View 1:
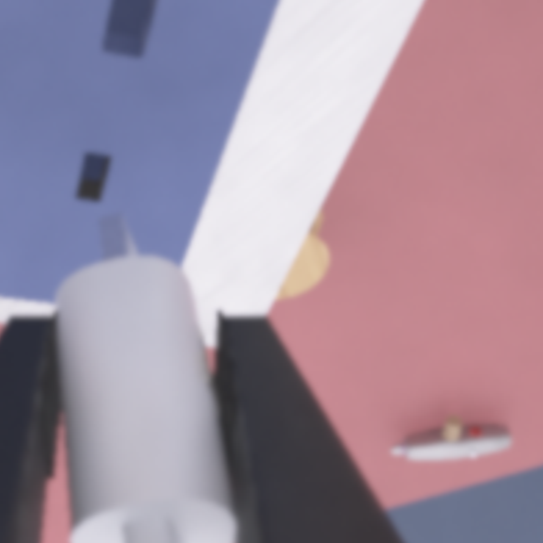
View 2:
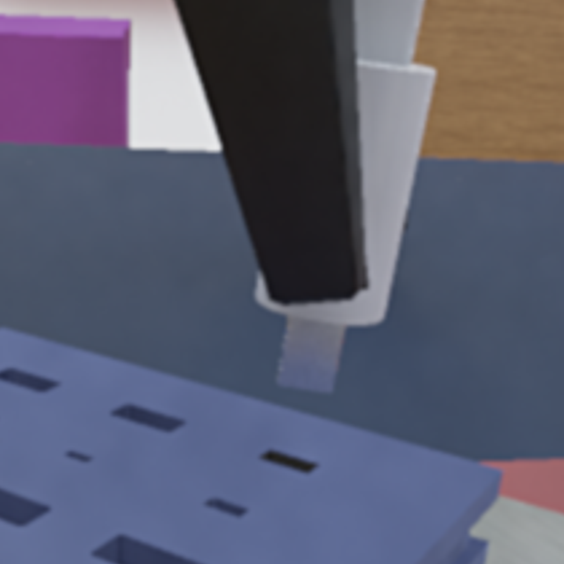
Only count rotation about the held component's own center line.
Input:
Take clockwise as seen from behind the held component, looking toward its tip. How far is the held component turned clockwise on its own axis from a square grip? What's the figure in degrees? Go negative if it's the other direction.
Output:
-14
